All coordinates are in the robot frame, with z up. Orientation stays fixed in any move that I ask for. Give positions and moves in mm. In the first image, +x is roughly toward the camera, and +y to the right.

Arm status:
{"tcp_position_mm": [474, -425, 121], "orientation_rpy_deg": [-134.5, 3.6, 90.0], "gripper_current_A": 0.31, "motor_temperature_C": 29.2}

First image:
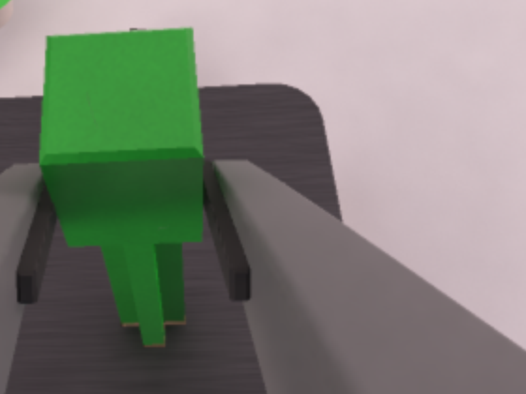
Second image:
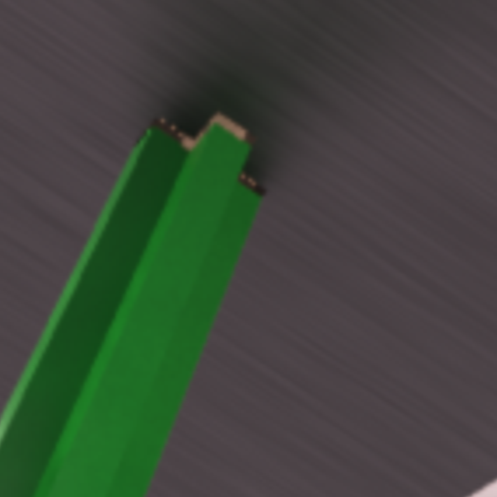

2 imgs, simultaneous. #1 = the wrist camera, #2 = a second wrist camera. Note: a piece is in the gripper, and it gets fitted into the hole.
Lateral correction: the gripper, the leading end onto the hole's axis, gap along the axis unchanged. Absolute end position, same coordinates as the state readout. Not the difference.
[474, -425, 121]
